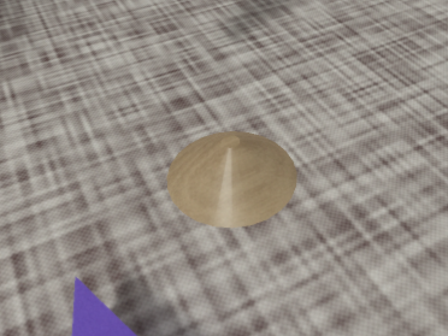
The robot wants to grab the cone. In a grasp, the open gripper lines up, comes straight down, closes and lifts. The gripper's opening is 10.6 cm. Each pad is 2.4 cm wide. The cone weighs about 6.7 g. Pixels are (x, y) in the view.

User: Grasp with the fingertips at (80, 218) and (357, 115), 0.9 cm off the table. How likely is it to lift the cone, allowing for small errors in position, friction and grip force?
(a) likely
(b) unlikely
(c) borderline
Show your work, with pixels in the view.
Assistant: Way in: clear.
The fingers overlap it by 0.8 cm from their tips.
They meet a corner or a slope.
That's too steep for friction to hold.
Answer: b
